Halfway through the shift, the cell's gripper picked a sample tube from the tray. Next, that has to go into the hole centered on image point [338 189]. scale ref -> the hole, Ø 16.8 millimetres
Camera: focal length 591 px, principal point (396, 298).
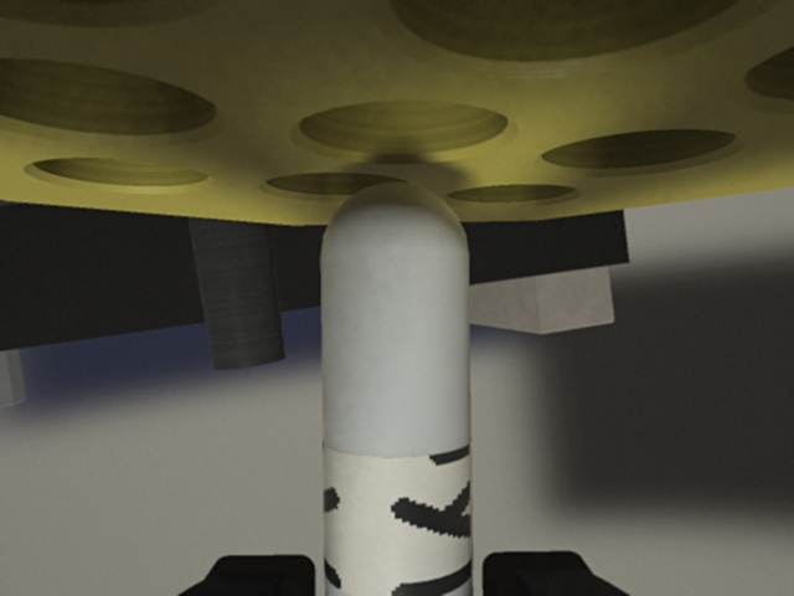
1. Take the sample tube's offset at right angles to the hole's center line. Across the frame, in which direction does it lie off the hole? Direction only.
right
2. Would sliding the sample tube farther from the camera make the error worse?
No
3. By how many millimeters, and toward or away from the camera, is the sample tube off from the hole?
13.2 mm toward the camera.
